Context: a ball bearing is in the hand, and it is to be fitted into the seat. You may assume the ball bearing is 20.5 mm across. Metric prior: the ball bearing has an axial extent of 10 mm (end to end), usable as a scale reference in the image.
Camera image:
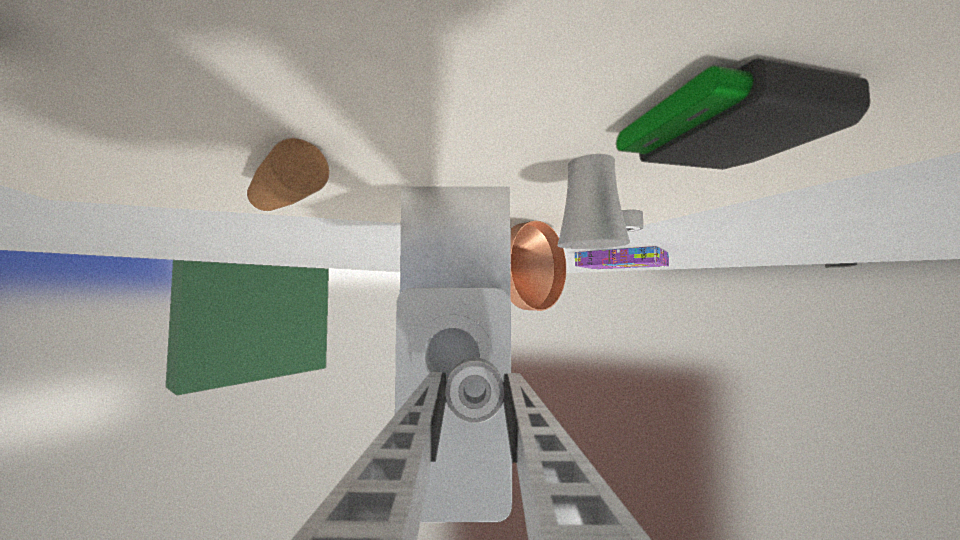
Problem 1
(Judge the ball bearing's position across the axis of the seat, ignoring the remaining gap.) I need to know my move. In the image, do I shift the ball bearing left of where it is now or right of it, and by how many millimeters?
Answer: Left of it, 8 mm
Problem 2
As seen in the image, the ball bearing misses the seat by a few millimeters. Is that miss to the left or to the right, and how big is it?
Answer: To the right, 8 mm
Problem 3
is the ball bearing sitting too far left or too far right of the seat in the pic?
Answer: too far right
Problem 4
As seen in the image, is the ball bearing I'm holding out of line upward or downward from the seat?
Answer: downward
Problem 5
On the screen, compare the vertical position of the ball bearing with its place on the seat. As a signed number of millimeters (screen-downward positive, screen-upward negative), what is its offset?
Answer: +10 mm
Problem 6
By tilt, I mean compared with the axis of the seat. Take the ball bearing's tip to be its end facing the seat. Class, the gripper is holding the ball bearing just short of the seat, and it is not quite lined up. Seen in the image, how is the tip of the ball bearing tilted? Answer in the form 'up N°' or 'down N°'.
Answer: down 4°
